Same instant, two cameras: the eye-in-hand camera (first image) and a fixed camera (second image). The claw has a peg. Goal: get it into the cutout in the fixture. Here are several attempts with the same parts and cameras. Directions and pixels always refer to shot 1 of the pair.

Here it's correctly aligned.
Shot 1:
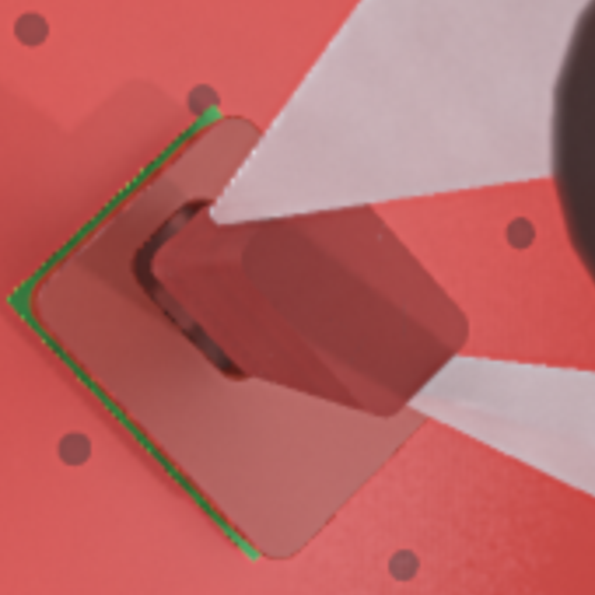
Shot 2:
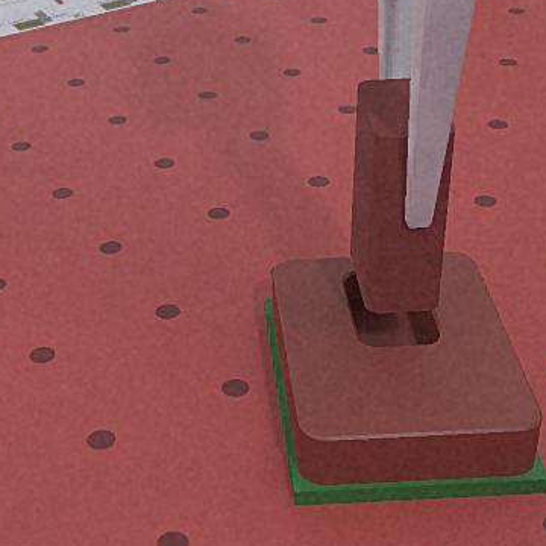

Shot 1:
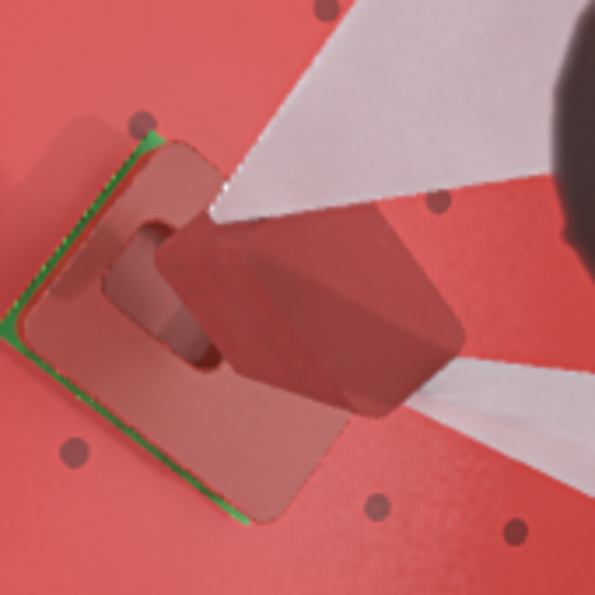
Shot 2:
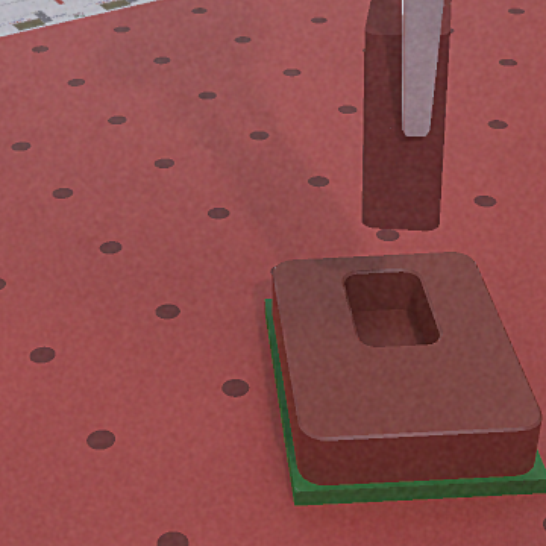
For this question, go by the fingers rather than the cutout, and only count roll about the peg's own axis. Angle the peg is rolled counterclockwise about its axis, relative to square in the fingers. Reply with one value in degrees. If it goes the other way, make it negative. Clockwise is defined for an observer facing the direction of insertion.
-5
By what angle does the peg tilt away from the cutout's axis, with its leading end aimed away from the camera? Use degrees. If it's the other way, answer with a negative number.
2
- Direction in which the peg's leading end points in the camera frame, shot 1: [-0.14, -0.01, 0.99]

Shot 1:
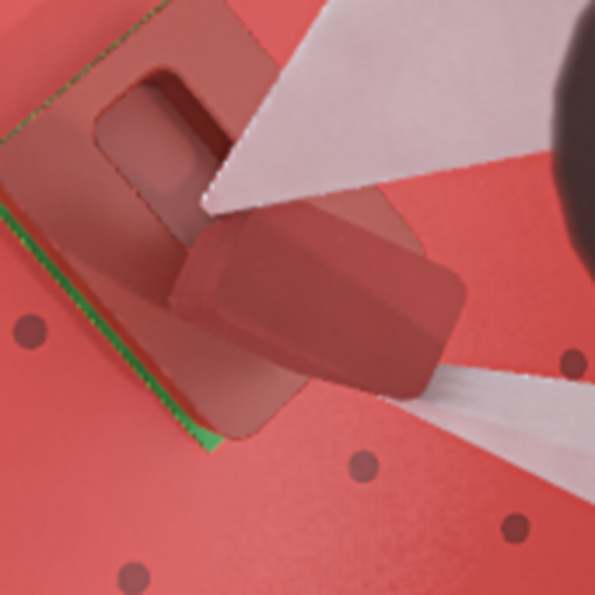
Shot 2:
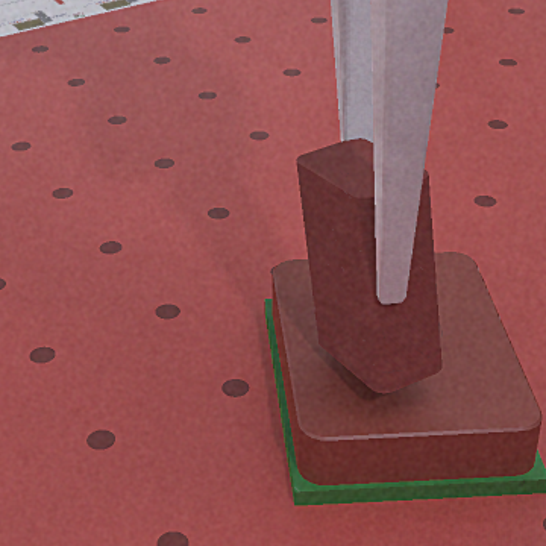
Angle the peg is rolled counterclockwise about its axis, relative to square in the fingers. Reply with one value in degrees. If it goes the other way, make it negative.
22
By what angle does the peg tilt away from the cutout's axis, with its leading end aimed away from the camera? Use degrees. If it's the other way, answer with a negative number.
9
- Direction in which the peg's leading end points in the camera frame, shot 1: [-0.01, 0.03, 1.00]

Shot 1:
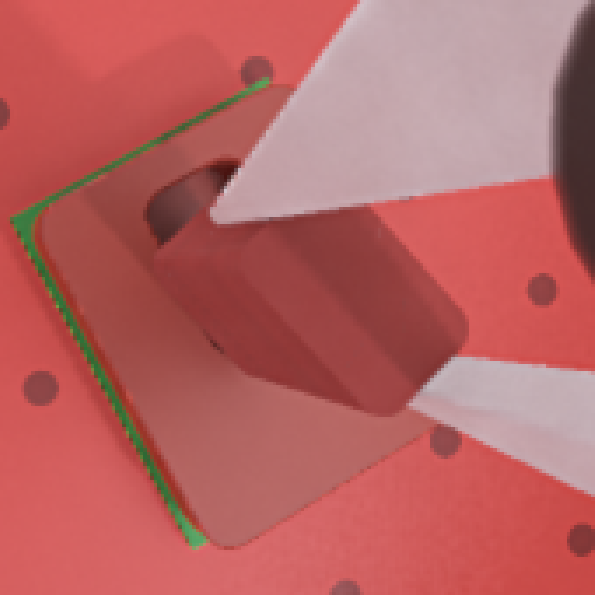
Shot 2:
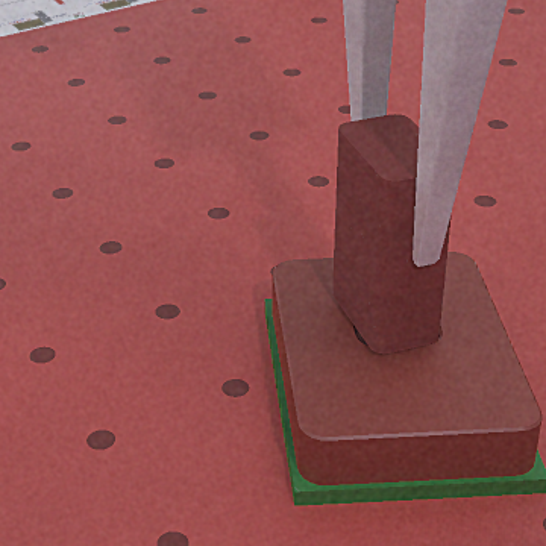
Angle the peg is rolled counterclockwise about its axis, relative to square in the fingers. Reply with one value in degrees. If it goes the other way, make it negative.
0
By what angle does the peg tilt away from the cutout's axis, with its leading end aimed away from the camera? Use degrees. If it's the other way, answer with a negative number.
0
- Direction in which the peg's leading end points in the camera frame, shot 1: [-0.14, -0.01, 0.99]

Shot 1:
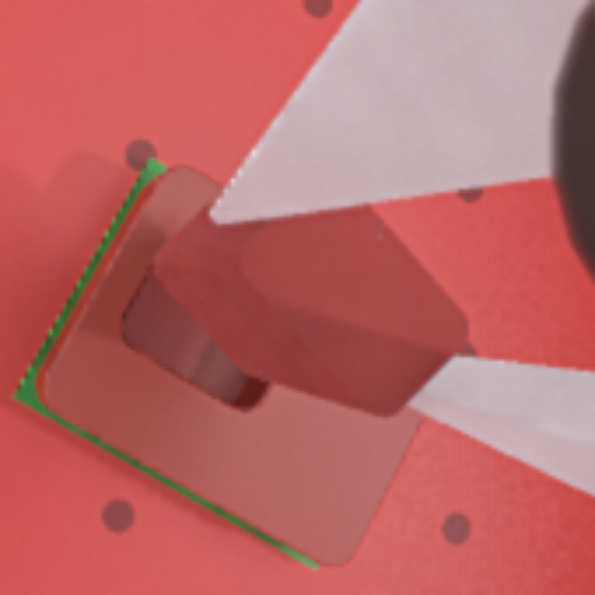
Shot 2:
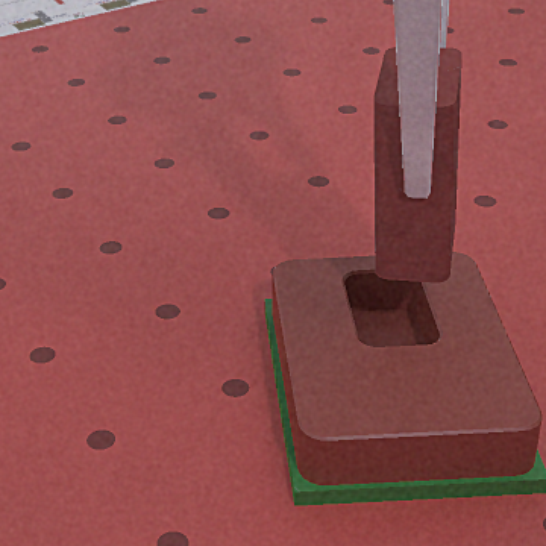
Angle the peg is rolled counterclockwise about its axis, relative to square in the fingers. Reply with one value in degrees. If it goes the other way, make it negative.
0
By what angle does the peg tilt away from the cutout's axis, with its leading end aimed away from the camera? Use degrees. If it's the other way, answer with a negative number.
1
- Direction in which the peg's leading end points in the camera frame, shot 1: [-0.14, -0.01, 0.99]

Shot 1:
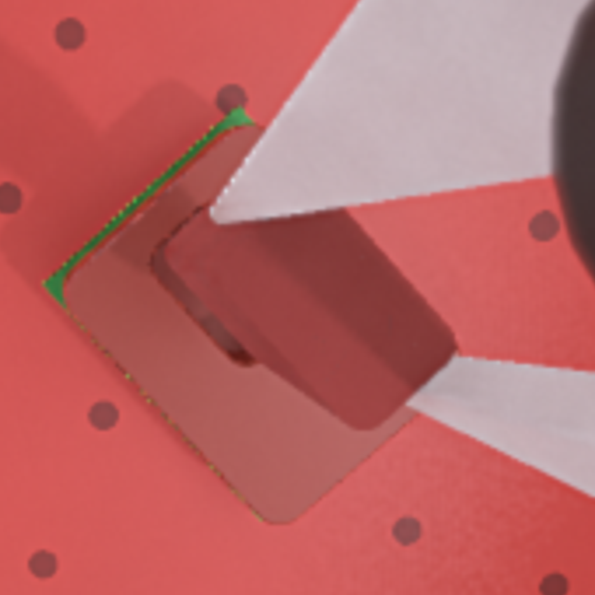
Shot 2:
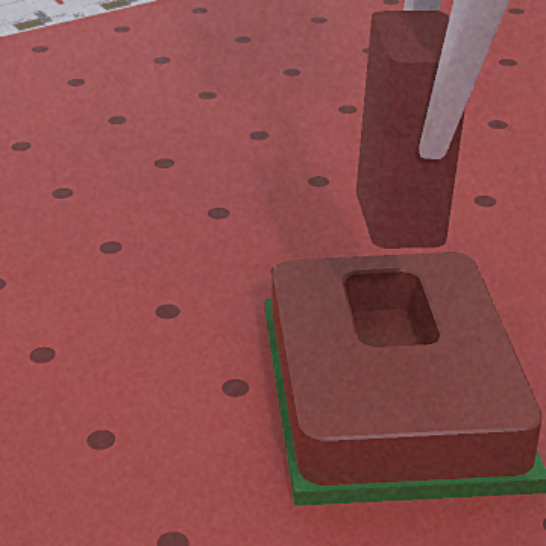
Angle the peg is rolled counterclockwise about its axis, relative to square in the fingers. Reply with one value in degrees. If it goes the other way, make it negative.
0
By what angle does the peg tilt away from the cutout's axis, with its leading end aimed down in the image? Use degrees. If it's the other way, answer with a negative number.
1
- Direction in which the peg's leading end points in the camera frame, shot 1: [-0.04, -0.09, 0.99]
